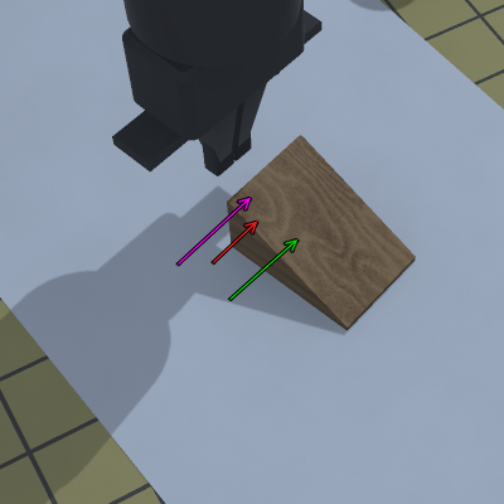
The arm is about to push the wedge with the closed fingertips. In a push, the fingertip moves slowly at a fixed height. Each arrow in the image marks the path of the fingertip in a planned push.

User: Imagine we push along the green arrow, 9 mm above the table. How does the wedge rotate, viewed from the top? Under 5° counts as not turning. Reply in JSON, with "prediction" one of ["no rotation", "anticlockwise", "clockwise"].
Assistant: {"prediction": "no rotation"}
